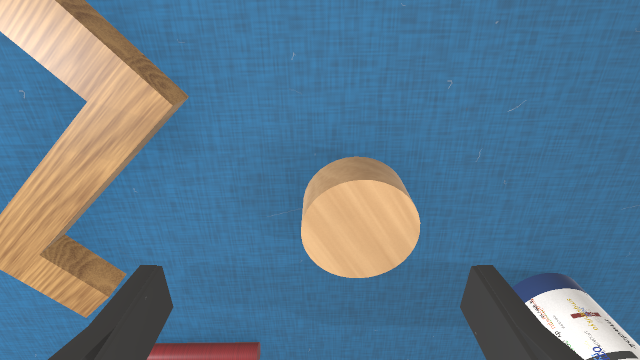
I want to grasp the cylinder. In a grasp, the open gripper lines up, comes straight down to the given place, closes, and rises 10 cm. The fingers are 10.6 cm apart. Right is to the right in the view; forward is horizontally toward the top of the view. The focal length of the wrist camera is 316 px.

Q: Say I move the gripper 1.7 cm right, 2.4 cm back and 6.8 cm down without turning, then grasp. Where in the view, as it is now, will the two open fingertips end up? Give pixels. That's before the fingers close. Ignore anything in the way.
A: [255, 230] and [436, 230]

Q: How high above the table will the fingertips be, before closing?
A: 1.8 cm

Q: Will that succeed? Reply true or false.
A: true

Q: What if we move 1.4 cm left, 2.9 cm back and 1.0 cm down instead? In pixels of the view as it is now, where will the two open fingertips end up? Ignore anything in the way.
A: [158, 320] and [407, 320]
